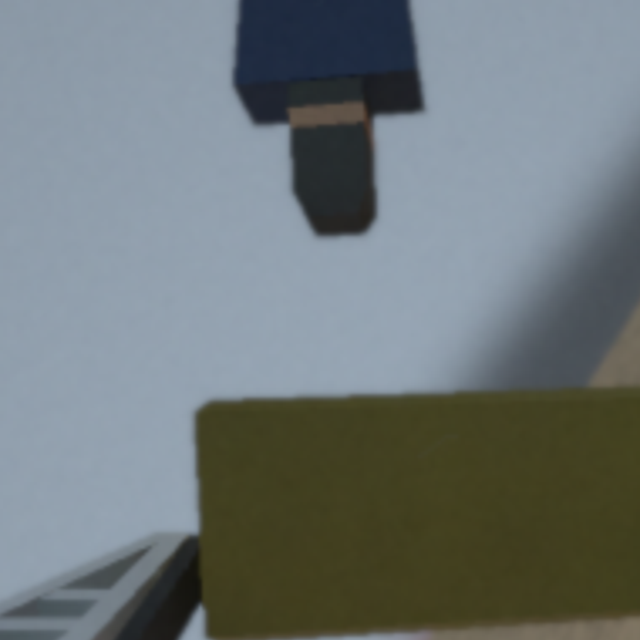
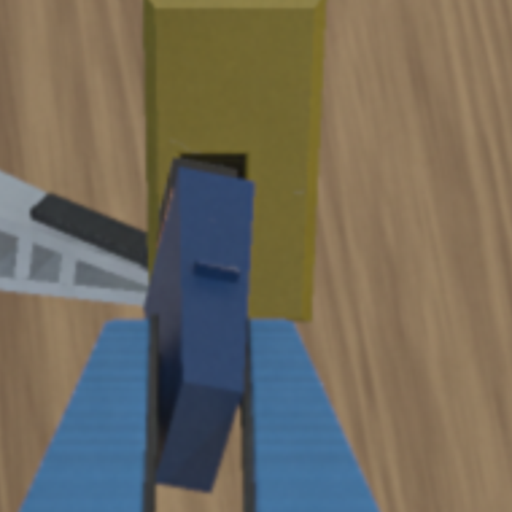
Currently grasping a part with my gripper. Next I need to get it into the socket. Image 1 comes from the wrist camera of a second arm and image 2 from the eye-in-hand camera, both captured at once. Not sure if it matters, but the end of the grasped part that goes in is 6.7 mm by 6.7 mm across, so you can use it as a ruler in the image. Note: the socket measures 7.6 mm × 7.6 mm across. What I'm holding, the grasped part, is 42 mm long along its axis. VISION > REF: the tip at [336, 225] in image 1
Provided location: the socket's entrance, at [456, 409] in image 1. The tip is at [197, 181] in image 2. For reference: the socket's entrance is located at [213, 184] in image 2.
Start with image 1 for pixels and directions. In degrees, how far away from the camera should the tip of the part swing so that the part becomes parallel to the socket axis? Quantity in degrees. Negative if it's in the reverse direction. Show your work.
Tip at [336, 225]
20 mm back along its center line: [329, 18]
If it were straight, that would be at [323, 17]
The difference has a component of 0.6 px further from the camera
At about 6.68 px/mm, that's 0.6 / 6.68 = 0.1 mm
Its rear end leans asin(0.1 / 20) = 0° that way
Answer: 0
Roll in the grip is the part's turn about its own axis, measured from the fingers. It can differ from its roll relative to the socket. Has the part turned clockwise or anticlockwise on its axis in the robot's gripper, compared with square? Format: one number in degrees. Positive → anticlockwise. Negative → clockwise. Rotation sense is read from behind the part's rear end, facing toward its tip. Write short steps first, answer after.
Across its tip, its midline runs from [311, 227] to [362, 224]
Square in the fingers, that would run from [310, 225] to [362, 226]
So it's rolled about 13° clockwise
Answer: -13
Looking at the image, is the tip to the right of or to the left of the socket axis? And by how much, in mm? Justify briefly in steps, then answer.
Tip at [336, 225], socket at [456, 409]
Gap along the axis ≈ 16.9 mm
Pushed straight in, it lands at [348, 408]
Its miss has a component of 107.5 px to the left
Scale that way ≈ 10.97 px/mm
Offset = 107.5 / 10.97 = 9.8 mm
Answer: left, 9.8 mm
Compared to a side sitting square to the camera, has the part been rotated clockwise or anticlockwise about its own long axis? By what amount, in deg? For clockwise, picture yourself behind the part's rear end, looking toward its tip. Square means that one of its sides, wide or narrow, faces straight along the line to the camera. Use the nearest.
clockwise, 10 deg
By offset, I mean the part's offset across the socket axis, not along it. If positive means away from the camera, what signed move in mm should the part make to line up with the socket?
+2.9 mm
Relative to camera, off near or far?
Near
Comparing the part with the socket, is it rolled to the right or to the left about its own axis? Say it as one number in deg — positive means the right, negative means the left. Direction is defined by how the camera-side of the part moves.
-13
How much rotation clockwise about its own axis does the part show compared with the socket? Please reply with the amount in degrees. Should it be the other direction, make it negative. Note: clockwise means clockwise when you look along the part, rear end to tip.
13
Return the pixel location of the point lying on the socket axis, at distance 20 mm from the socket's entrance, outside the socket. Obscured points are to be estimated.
[441, 201]
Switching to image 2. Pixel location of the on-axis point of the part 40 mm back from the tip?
[197, 425]
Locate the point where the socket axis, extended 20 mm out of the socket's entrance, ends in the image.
[214, 279]
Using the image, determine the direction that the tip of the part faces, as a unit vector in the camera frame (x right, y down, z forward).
[0.00, -0.61, 0.79]
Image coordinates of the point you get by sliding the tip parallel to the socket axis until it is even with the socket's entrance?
[197, 105]
